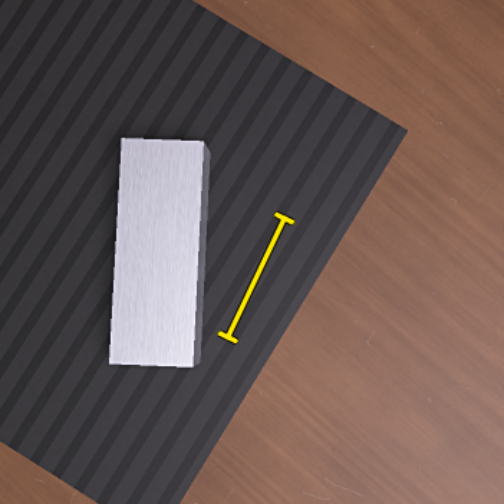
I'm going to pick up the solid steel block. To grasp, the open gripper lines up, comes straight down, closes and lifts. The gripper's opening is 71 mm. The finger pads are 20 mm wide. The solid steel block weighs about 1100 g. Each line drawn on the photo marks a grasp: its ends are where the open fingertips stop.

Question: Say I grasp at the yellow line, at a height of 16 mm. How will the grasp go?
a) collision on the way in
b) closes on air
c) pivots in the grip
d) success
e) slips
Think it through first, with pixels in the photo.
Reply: Open fingertips: [227, 337] and [284, 218]
Way in: clear.
Between the pads: nothing. They close 7 mm to the side of it.
Answer: b
